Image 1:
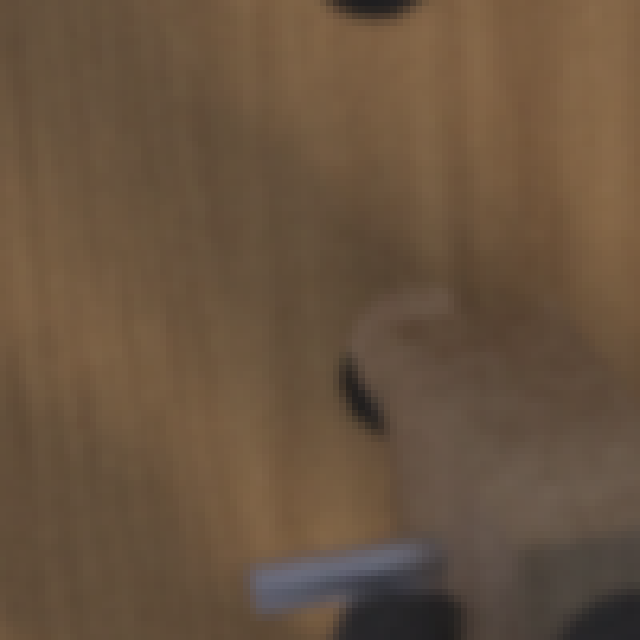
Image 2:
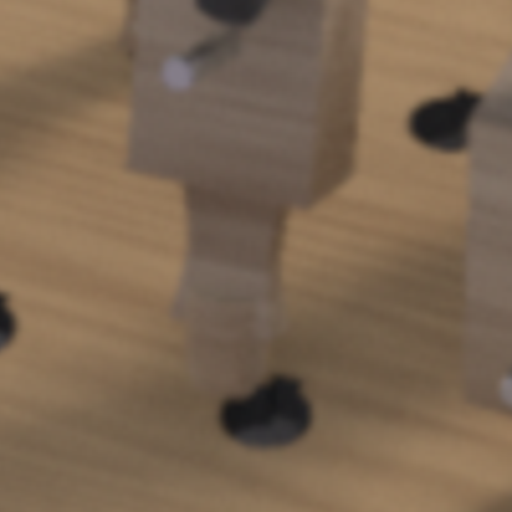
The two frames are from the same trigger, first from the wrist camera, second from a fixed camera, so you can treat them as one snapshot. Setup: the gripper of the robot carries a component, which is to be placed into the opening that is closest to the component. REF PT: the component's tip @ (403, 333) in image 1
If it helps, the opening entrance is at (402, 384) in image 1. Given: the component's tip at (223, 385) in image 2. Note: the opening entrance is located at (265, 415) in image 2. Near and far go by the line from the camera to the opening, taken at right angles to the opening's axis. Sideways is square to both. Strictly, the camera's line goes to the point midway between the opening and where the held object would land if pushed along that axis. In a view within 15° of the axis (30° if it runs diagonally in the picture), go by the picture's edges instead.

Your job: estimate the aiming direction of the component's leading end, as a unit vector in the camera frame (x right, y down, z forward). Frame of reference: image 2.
[-0.07, 0.93, 0.35]
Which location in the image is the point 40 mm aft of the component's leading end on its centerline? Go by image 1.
(588, 624)
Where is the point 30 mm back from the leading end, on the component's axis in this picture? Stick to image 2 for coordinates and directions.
(251, 34)
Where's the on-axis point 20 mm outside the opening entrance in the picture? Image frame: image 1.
(345, 548)
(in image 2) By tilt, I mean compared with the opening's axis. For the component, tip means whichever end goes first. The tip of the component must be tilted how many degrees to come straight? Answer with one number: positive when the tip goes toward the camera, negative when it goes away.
-21°
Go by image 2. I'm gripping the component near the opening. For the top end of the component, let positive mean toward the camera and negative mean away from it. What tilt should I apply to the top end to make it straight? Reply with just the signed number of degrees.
21
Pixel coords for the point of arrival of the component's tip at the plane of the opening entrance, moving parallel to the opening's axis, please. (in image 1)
(406, 324)
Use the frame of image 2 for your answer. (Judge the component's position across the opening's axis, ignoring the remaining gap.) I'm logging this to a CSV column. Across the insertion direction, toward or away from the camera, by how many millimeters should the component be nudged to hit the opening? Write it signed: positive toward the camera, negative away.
2.2
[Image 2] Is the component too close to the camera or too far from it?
Too far
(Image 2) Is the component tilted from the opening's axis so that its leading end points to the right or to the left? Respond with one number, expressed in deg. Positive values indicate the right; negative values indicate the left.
-6
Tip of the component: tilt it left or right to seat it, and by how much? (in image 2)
Right by 6°
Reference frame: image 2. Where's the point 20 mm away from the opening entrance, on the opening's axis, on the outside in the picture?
(261, 230)
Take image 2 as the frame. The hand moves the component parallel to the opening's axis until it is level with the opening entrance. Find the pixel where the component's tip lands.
(223, 398)
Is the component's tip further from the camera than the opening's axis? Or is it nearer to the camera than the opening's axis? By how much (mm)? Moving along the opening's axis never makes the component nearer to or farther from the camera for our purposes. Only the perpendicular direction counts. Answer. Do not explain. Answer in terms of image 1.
nearer, 3.9 mm
